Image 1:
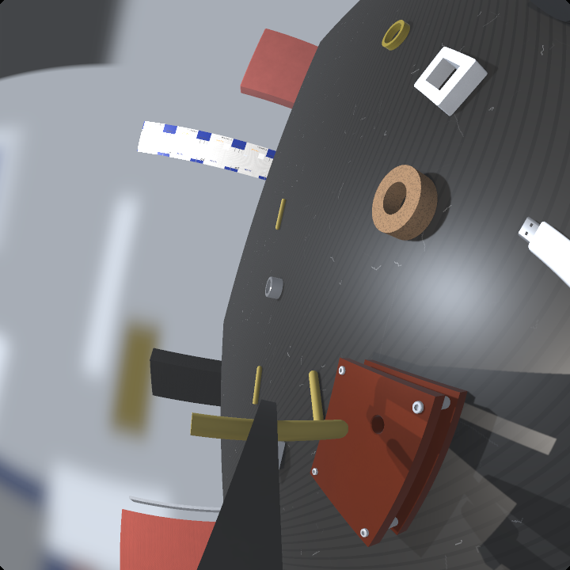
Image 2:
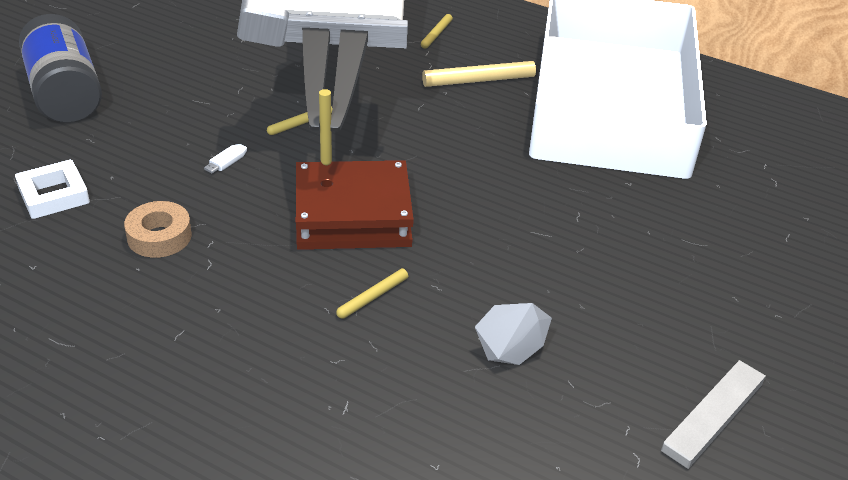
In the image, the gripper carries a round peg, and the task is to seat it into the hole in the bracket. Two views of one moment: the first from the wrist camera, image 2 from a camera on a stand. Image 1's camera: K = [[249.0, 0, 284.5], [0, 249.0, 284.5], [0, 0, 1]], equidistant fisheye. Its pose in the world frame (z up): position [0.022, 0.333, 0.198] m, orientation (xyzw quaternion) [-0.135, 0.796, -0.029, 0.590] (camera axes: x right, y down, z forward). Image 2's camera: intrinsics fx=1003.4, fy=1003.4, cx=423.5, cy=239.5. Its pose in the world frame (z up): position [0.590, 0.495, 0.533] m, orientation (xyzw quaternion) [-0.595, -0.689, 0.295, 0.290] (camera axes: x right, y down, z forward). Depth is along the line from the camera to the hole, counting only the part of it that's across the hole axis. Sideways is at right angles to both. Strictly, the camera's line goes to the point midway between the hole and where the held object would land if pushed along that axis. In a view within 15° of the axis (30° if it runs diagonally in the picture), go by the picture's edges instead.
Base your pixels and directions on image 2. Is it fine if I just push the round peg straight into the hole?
Yes. It's lined up and straight, so push it straight in.

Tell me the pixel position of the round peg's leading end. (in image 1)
[346, 428]

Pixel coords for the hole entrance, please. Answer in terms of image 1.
[376, 424]

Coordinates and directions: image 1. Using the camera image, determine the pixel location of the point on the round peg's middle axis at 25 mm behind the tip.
[282, 430]

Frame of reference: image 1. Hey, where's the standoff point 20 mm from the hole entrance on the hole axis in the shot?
[335, 429]

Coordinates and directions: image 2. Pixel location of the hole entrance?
[326, 183]

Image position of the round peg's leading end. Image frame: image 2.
[326, 164]

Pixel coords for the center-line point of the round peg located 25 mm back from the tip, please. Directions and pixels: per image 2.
[325, 132]

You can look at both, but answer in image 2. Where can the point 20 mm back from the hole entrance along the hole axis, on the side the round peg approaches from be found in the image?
[326, 158]

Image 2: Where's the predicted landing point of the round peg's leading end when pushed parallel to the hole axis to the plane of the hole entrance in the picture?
[326, 182]

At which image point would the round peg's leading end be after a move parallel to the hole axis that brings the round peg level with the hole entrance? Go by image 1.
[377, 424]
